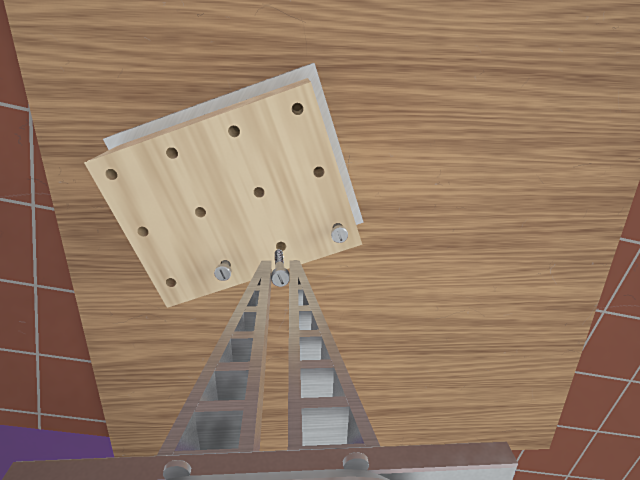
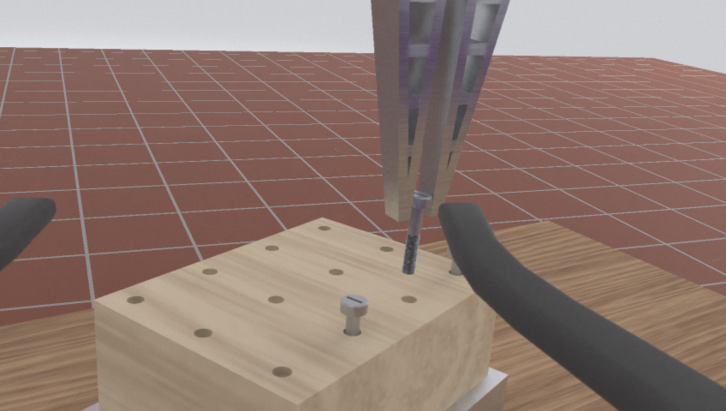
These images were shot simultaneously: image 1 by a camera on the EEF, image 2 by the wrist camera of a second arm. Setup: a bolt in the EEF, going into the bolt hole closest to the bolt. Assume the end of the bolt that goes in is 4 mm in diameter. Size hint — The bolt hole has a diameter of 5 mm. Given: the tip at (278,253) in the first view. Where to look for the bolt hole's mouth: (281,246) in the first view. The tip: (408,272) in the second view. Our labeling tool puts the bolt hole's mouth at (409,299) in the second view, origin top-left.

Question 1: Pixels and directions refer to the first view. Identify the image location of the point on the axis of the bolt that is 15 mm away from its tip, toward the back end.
(279,268)
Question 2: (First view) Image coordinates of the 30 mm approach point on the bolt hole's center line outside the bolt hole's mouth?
(279,276)
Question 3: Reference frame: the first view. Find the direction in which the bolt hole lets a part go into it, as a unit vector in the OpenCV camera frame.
[-0.06, -0.40, 0.91]
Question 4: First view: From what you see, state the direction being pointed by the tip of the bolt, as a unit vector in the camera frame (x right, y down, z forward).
[-0.12, -0.40, 0.91]
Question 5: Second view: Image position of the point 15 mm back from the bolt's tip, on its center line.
(415,225)
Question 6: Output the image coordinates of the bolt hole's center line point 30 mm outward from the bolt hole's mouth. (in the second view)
(418,205)
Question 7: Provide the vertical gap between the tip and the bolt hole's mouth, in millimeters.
8.7
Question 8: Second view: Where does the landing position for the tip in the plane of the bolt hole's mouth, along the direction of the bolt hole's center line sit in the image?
(405,299)
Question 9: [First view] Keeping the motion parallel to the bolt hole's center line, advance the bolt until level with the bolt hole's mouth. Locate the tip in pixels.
(279,245)
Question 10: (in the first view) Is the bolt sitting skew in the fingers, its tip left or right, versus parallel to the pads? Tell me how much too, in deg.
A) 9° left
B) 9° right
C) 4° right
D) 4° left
D
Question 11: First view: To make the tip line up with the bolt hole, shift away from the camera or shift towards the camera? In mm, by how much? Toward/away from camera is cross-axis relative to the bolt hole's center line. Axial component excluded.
0.6 mm away
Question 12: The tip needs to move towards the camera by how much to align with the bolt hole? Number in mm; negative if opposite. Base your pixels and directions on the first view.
-0.6
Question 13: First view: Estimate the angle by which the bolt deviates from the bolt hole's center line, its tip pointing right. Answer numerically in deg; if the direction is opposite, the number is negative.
-4
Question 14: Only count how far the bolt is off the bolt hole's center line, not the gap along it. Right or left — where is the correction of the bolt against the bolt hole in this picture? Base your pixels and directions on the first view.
Right
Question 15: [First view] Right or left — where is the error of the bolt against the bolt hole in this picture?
Left
